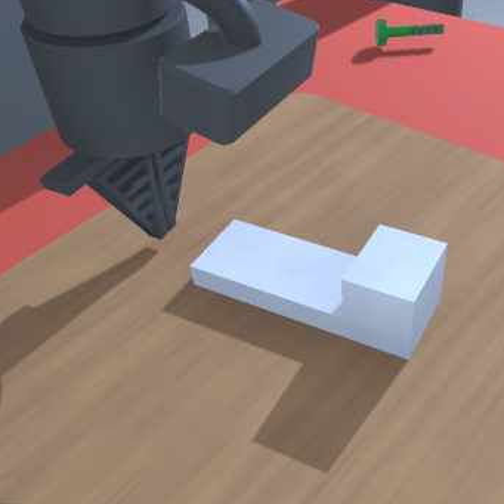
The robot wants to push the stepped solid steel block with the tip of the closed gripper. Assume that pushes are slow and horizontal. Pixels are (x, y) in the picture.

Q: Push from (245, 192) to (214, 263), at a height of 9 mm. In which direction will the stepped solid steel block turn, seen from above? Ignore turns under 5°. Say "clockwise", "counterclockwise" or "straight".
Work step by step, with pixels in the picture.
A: In the picture, it goes mostly down.
The center of mass is at (340, 282). Projected to the push's height, it's at (340, 287).
The push's line passes left of the center of mass.
Pushing down, left of the center of mass, turns it counterclockwise.
Answer: counterclockwise
